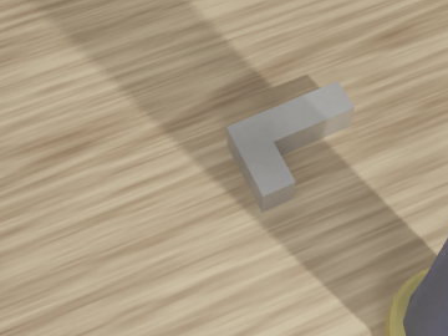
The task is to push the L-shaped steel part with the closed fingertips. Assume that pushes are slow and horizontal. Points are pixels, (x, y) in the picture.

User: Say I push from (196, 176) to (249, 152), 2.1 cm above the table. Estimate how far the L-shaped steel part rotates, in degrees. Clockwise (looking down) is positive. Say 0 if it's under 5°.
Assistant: 0
